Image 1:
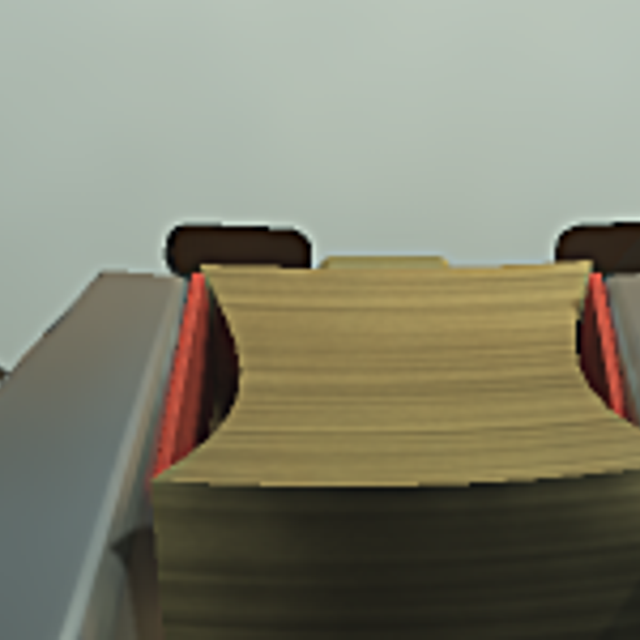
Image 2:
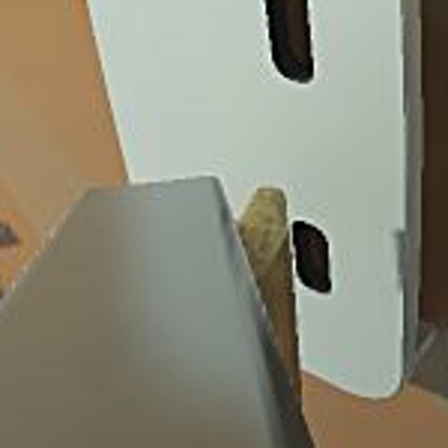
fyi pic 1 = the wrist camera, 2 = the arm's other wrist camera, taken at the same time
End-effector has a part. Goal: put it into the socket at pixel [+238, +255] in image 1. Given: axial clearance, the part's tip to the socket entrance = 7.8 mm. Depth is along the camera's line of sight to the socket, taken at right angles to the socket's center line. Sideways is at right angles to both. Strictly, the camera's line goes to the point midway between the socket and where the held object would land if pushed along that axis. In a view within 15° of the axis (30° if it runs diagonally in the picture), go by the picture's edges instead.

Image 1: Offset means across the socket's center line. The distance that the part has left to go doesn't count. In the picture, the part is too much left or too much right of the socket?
Too much right

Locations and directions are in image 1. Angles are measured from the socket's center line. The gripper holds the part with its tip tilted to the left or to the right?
The tip is tilted to the left.

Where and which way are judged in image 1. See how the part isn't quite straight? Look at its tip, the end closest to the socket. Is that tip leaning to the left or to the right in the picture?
Left

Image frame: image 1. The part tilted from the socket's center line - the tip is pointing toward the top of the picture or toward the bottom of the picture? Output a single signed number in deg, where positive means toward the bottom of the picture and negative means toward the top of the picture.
-20

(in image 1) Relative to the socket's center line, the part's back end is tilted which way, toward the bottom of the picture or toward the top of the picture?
down

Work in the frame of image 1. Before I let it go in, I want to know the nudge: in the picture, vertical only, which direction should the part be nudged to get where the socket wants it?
Up

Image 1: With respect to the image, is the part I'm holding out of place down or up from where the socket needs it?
down

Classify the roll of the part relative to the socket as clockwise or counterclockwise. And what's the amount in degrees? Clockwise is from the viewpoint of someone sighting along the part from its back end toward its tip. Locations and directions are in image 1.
0°
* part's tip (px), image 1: [383, 273]
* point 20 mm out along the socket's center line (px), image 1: [213, 273]
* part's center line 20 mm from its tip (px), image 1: [398, 373]
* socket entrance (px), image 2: [311, 258]
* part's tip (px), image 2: [273, 221]
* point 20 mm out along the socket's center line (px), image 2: [221, 346]
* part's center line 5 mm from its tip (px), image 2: [260, 246]
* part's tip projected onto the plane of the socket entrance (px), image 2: [309, 188]
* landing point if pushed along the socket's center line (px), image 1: [382, 266]
